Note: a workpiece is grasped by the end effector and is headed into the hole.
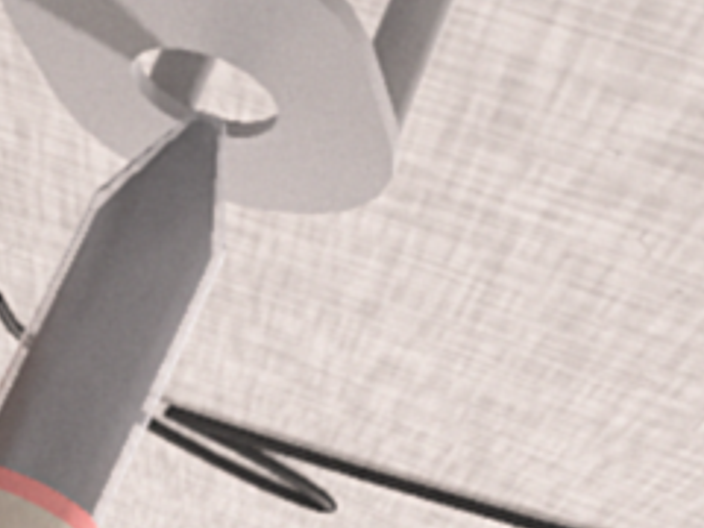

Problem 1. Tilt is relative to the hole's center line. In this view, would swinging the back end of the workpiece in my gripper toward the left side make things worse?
Yes
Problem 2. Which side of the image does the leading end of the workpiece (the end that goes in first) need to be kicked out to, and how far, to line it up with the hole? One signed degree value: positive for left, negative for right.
2°
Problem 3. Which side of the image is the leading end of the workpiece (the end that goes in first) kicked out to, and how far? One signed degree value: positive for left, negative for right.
-2°
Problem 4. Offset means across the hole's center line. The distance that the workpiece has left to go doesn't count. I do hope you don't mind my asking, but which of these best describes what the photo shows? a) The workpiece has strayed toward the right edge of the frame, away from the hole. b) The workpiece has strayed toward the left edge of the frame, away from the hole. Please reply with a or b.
a
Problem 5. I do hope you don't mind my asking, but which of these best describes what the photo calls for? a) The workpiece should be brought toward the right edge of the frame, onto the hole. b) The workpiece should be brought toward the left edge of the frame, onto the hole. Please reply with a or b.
b
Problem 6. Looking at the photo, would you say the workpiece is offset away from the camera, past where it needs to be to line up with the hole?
Yes
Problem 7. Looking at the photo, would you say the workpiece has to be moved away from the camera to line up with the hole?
No
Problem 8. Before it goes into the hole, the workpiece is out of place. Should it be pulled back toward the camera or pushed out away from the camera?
Pulled back
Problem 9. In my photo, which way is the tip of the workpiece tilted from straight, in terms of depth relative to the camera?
Away from the camera
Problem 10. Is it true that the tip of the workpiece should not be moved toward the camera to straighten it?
No
